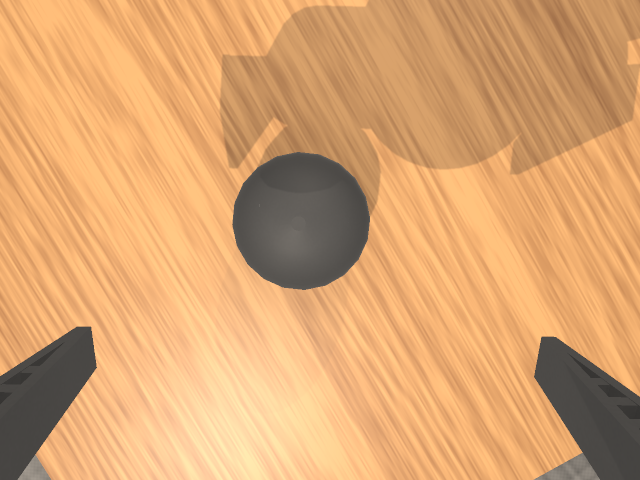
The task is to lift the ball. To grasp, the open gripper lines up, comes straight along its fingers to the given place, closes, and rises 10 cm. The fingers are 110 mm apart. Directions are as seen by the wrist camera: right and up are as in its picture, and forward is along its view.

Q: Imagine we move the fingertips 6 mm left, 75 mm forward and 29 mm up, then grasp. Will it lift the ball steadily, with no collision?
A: Yes

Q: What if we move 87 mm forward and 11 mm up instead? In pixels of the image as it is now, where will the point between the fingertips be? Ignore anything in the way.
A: (317, 278)

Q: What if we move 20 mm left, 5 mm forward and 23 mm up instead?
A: (239, 259)
